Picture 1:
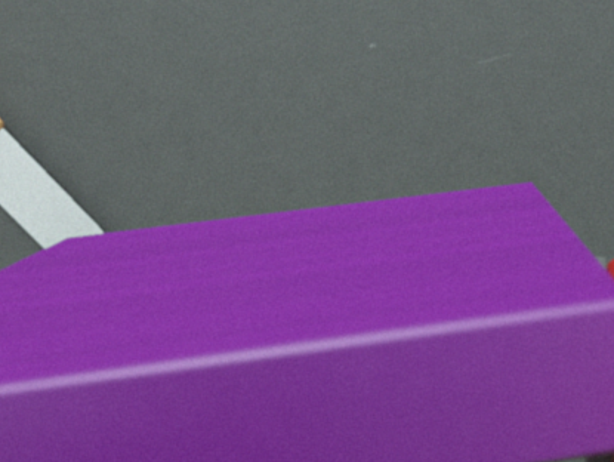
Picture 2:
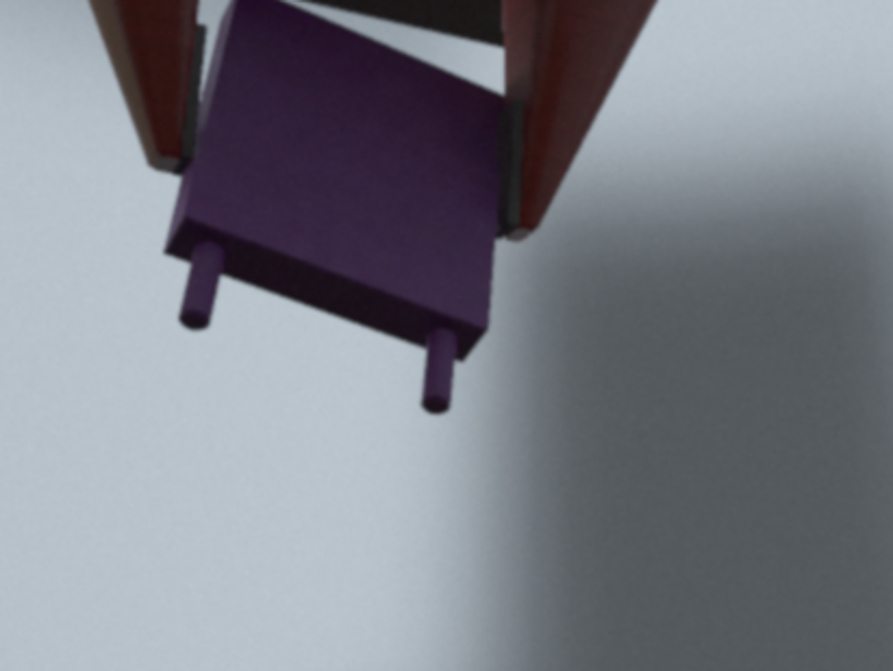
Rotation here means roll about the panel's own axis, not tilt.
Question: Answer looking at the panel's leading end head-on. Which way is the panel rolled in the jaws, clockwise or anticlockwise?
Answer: Clockwise
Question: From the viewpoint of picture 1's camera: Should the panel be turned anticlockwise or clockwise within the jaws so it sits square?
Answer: Clockwise
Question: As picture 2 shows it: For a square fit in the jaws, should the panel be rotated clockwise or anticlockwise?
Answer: Anticlockwise
